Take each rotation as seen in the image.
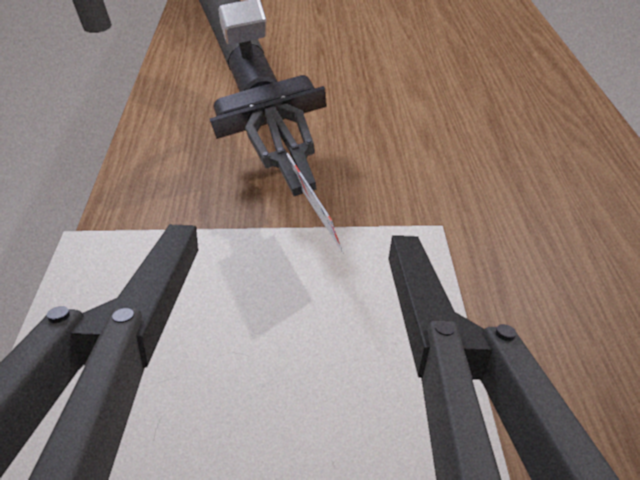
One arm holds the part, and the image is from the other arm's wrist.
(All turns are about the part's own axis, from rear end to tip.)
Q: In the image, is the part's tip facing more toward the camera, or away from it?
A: Toward

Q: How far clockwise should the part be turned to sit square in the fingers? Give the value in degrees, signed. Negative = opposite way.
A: +9
